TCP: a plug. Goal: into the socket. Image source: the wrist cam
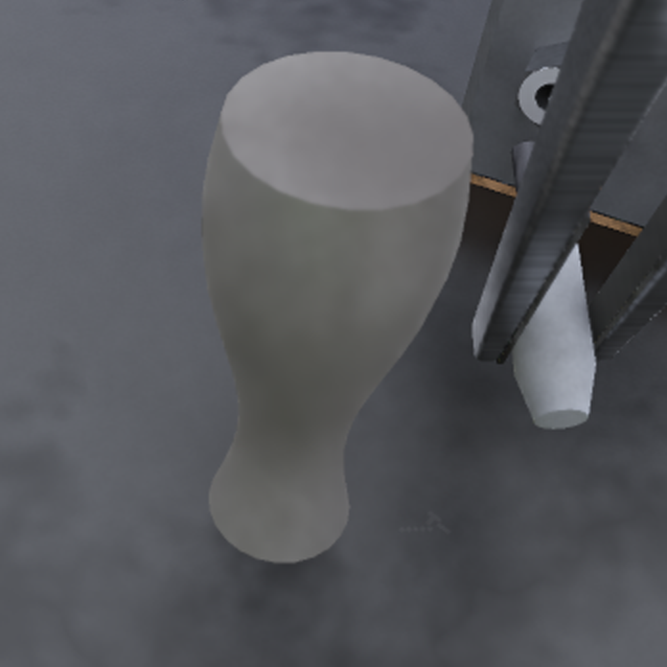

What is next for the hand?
Tilt the plug's rear end 25° to the left and 15° toward the viewer, pivoting on its tip. Move the plug 0.6 mm to the right and 4.9 mm toward the viewer. Then slide it straight in.
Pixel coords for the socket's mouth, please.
(551, 97)
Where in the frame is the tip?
(524, 146)
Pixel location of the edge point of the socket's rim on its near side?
(557, 84)
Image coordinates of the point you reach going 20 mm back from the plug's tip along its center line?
(541, 267)
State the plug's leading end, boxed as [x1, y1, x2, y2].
[515, 140, 534, 152]
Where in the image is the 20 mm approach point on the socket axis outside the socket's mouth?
(516, 178)
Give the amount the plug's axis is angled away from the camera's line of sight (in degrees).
55
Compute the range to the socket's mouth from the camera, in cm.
16.0 cm
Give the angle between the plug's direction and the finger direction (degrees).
90
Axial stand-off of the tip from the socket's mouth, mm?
6.0 mm
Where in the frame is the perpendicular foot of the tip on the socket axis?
(541, 120)
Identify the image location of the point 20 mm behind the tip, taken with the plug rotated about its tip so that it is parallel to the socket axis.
(487, 230)
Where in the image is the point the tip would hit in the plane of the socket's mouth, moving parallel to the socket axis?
(535, 124)
